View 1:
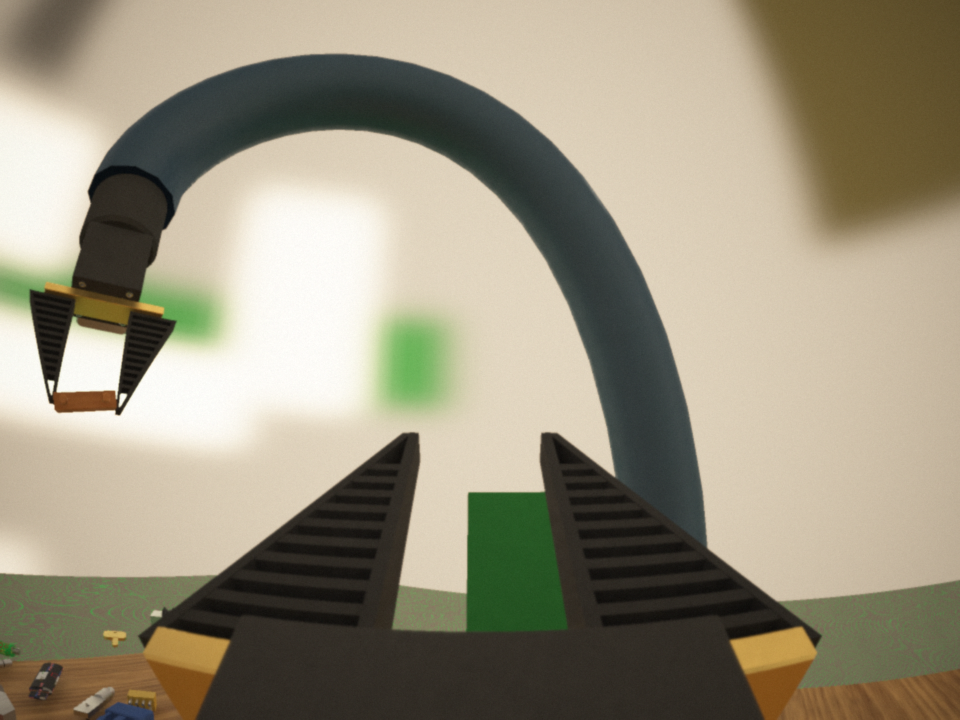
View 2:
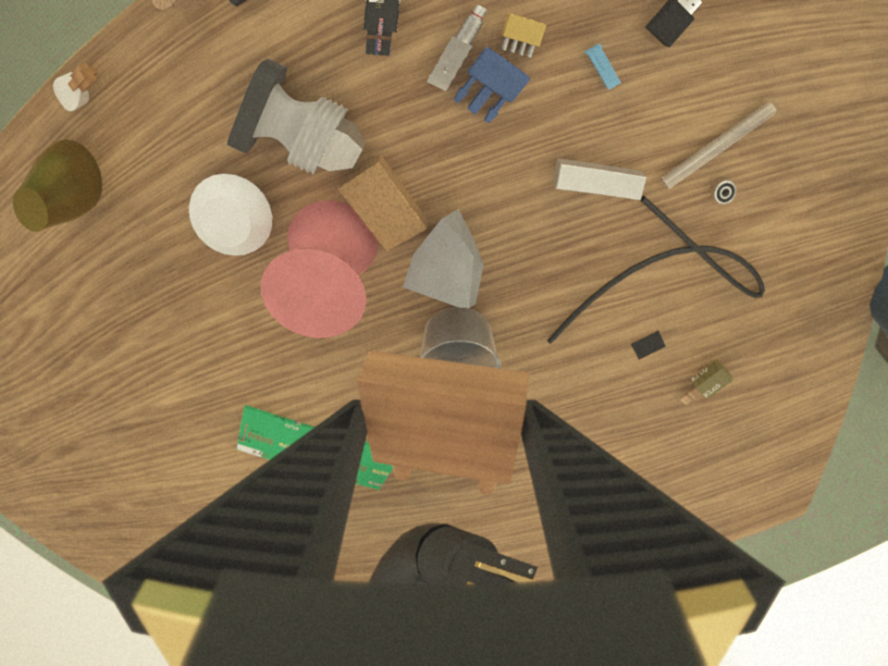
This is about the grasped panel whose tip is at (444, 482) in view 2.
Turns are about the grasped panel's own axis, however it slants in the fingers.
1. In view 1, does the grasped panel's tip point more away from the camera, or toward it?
Toward
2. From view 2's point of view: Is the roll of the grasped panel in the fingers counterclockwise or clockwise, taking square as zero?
Clockwise
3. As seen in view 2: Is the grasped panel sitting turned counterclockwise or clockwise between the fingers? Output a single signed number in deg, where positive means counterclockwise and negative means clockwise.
-11
